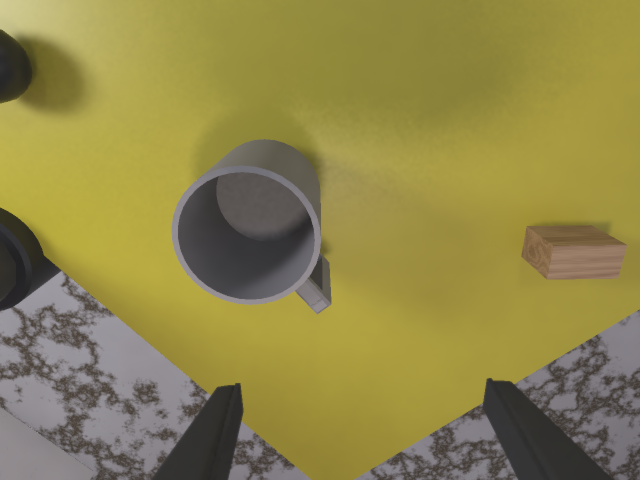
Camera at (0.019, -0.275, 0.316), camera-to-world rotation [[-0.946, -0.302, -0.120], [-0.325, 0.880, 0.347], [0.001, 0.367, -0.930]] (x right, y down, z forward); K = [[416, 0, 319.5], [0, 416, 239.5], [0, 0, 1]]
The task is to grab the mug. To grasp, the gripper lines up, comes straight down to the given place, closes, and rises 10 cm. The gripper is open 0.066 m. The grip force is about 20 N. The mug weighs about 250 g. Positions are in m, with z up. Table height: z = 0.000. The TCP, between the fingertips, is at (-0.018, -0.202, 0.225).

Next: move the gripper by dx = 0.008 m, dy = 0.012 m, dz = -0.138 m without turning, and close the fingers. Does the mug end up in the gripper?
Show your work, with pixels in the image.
Open fingertips: (264, 240) and (376, 238)
Their height above the table: 0.088 m
Way in: clear.
The fingers overlap it by 0.010 m from their tips.
Width at the pads: 0.004 m
Once gripped, the pads press on it about 10° from head-on.
Weight: about 250 g
Center of mass: (265, 216), 0.036 m horizontally from the middle of where it's gripped
The pads can hold that.
Answer: Yes.

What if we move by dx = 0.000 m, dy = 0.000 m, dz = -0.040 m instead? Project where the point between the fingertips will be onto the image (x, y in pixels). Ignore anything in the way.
(352, 315)

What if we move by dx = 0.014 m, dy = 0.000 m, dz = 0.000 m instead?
(312, 380)
